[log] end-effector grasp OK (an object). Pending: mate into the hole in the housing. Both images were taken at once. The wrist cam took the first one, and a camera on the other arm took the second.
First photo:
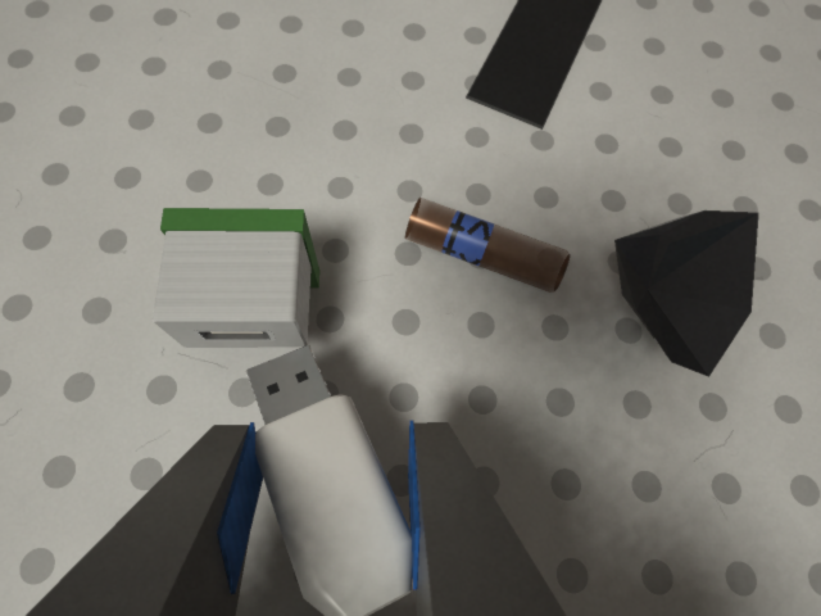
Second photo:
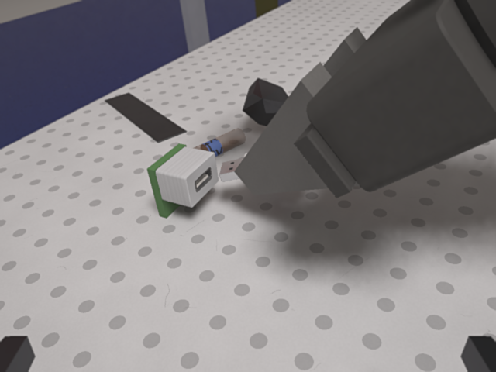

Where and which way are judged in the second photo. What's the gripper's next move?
Tilt the object's rear end 24° toward the bottom of the picture and 12° nearer to the camera, pivoting on its tip. Move the object 5.4 mm toward the bottom of the picture and 6.6 mm nearer to the camera. Then slide it straight in.
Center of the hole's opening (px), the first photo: (235, 335)
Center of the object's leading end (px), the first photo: (279, 361)
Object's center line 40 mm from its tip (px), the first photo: (364, 579)
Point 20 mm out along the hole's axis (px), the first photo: (224, 445)
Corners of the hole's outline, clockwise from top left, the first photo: (197, 331), (266, 331), (271, 339), (205, 339)
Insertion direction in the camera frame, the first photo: [-0.02, -0.94, 0.35]
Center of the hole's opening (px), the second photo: (203, 179)
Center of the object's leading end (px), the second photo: (222, 172)
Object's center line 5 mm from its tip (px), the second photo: (231, 170)
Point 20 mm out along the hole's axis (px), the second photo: (240, 188)
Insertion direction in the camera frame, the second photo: [-0.88, -0.20, 0.44]
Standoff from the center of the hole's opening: 5.1 mm
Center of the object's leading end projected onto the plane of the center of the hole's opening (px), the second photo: (213, 170)
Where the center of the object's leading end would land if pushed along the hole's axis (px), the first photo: (281, 335)
